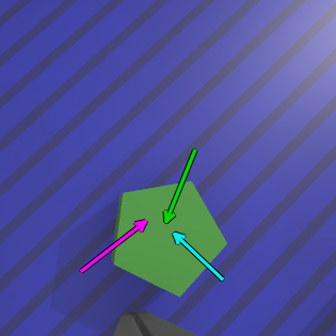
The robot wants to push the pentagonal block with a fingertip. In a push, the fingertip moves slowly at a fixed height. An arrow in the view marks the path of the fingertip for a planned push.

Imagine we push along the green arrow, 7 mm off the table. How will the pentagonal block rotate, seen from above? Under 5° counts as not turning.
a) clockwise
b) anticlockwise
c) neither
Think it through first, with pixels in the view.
The push goes from [194, 150] to [166, 221].
In the view, it goes mostly down.
The center of mass is at [162, 234].
The push's line passes through the center of mass.
Pushing down, through the center of mass, slides it with almost no turn.
Answer: c
